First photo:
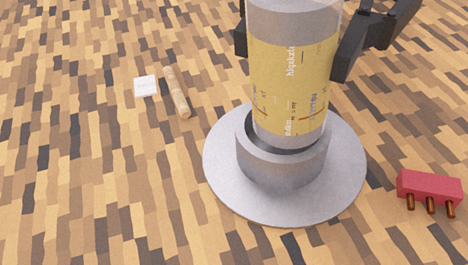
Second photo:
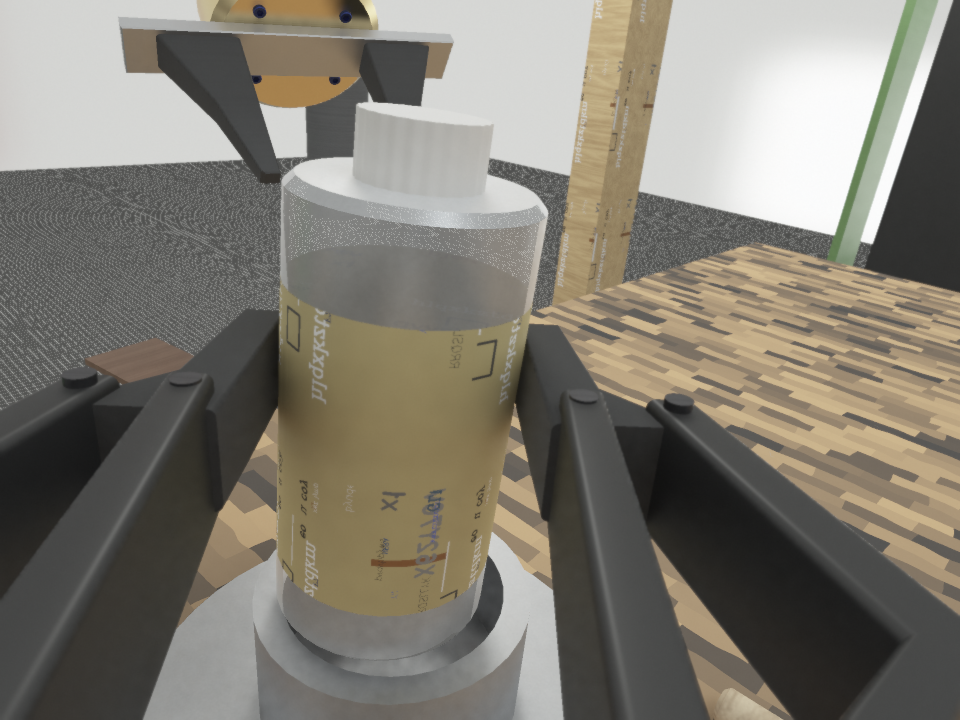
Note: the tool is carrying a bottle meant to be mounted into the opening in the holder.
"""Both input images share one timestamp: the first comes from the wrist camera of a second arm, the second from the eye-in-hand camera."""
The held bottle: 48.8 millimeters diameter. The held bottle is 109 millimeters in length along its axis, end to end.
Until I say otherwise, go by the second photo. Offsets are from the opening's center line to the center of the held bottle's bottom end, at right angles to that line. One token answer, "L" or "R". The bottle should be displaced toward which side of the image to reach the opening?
R

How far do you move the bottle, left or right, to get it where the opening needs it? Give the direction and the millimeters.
4 mm right

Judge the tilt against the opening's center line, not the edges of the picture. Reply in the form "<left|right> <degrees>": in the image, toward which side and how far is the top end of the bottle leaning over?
right 3

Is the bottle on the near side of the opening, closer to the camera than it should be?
Yes

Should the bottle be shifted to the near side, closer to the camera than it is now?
No

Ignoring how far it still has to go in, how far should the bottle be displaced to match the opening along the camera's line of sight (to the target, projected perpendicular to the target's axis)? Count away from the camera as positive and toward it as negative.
+1 mm
